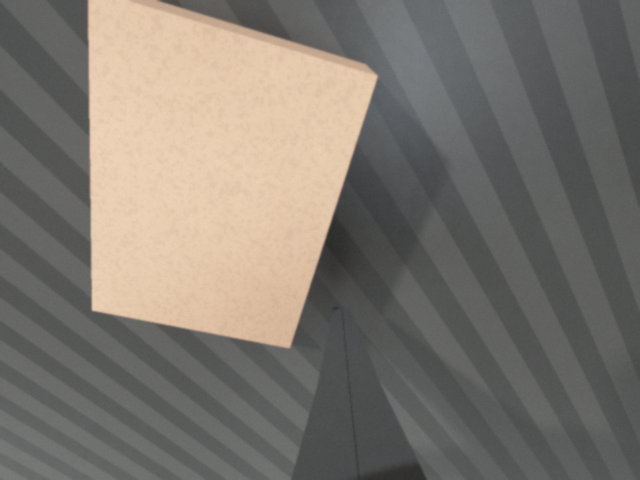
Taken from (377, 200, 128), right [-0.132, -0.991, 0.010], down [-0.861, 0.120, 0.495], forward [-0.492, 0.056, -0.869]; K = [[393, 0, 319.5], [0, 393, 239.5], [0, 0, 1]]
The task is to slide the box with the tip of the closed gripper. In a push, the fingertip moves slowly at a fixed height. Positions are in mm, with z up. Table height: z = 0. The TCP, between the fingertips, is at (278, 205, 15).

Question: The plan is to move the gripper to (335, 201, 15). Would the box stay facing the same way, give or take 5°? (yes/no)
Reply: no

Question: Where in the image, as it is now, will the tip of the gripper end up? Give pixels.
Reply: (333, 174)

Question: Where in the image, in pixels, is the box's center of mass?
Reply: (222, 193)

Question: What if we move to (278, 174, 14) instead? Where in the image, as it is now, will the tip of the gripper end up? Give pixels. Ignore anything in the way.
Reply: (423, 310)

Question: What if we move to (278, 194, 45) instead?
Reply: (381, 382)

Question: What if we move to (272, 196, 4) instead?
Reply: (361, 310)
